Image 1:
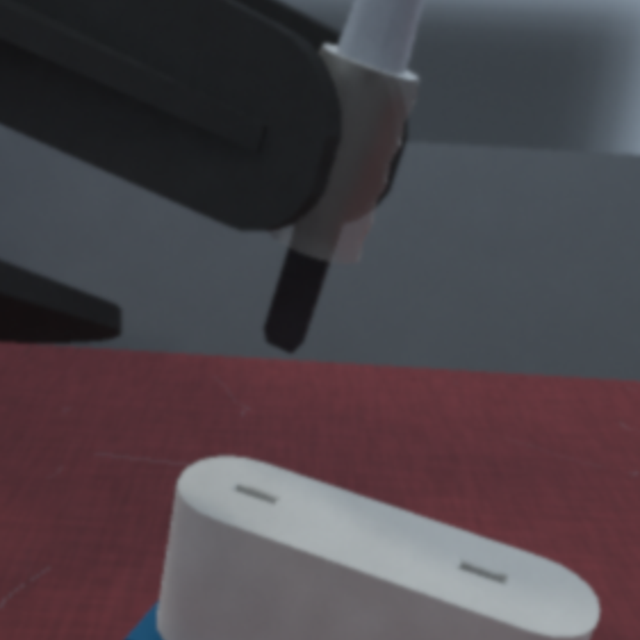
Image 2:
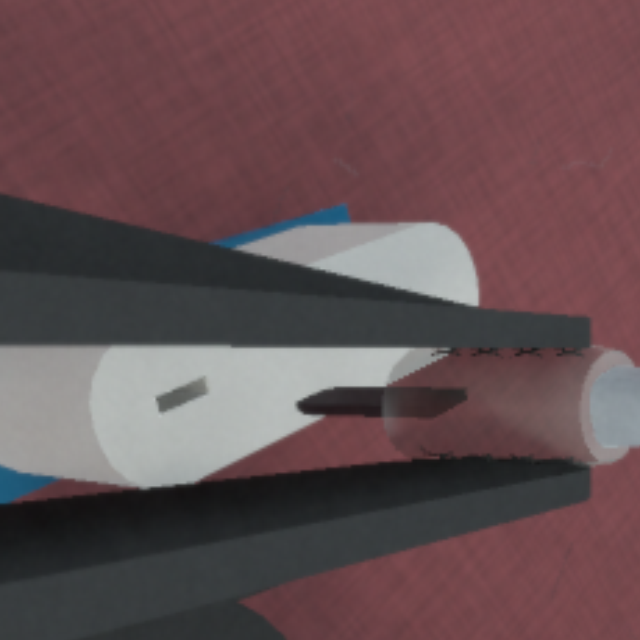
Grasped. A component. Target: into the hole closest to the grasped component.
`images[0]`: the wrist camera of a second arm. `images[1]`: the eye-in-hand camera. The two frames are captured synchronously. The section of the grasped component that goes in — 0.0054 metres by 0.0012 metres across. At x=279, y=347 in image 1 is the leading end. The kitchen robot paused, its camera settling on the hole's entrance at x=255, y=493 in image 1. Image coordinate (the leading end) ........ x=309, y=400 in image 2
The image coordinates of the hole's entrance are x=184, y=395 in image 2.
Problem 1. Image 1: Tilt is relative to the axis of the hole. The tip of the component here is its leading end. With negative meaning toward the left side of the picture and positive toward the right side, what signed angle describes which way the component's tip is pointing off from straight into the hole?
-6.0°

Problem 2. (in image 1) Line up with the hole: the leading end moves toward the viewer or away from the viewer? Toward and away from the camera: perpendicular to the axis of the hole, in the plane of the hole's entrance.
toward

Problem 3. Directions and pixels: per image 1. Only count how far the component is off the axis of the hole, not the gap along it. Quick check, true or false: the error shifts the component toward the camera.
False

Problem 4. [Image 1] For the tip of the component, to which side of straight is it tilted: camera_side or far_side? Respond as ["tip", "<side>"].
["tip", "far_side"]

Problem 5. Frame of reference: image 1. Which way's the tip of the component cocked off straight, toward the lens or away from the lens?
Away

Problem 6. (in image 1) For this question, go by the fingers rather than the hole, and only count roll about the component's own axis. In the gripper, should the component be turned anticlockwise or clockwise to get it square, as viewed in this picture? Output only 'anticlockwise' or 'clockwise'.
clockwise

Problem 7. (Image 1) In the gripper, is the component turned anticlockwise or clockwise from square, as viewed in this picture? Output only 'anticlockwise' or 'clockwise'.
anticlockwise

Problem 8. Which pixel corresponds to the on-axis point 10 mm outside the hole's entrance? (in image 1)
x=268, y=429

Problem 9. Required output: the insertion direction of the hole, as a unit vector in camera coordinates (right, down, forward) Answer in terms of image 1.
[-0.19, 0.86, 0.48]

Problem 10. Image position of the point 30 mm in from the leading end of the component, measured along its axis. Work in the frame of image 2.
x=562, y=405

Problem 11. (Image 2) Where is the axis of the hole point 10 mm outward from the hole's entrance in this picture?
x=245, y=399

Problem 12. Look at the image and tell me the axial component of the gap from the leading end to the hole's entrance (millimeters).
21.1 mm

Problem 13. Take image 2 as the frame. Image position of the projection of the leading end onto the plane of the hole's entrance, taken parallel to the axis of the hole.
x=174, y=390

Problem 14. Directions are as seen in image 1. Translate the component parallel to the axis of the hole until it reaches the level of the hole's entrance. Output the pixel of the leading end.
x=251, y=488
